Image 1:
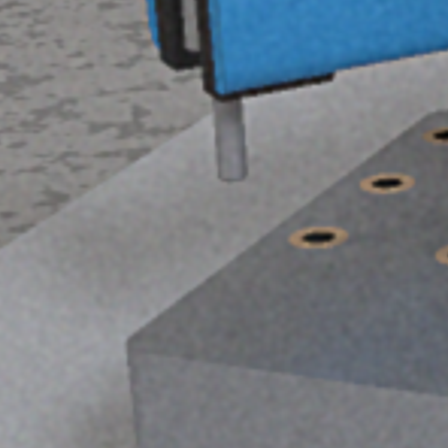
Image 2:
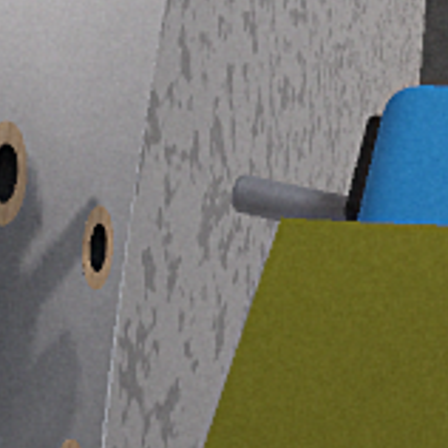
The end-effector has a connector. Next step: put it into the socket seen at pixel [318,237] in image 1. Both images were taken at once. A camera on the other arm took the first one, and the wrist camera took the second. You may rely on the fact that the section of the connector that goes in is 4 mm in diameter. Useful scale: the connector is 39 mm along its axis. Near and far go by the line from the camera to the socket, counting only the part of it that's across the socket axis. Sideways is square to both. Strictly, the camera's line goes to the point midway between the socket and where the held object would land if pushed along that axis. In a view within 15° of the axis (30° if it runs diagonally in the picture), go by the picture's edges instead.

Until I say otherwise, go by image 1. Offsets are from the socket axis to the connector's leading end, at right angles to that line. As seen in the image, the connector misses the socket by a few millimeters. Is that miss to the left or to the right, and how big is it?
To the left, 10.8 mm
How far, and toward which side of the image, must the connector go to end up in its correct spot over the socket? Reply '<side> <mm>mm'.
right 10.8mm
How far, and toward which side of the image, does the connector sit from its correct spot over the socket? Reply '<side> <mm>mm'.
left 10.8mm
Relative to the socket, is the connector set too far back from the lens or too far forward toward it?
Too far forward toward the lens, 4.2 mm.
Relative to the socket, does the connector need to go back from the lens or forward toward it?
Back from the lens, 4.2 mm.
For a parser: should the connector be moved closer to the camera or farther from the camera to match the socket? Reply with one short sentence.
It should be moved farther from the camera.
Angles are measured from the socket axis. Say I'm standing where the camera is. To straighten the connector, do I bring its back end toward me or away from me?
Toward
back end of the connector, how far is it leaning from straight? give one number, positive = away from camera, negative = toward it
+9°
